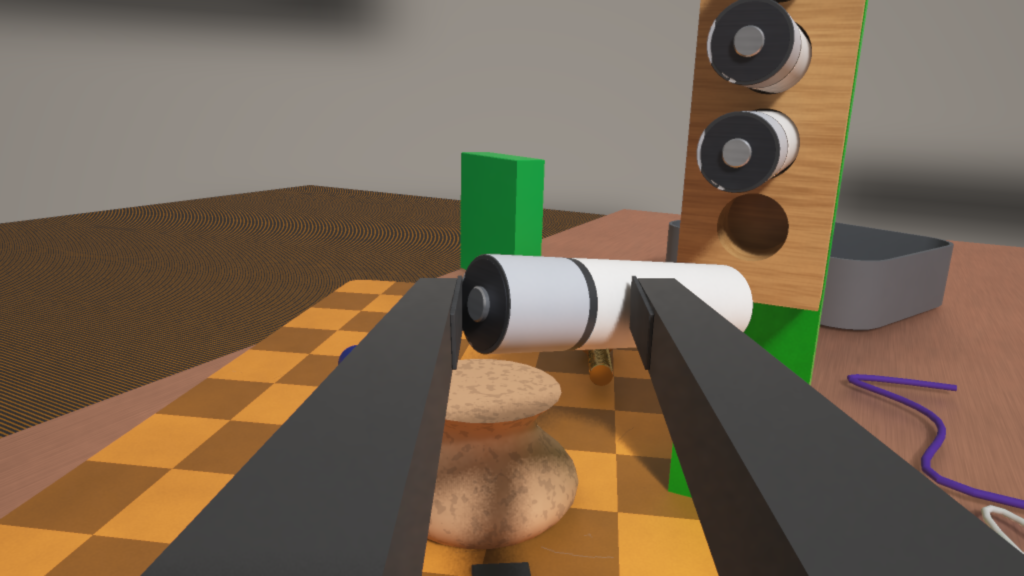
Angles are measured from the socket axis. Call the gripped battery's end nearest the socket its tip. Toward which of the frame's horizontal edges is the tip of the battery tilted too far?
Toward the bottom edge
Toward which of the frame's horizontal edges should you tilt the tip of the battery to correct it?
Toward the top edge
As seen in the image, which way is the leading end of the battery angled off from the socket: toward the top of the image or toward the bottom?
bottom
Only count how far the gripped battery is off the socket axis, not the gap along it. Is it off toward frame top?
No
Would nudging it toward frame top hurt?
No
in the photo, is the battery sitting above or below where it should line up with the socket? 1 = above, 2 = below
2
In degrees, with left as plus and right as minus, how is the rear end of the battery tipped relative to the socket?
+31.2°
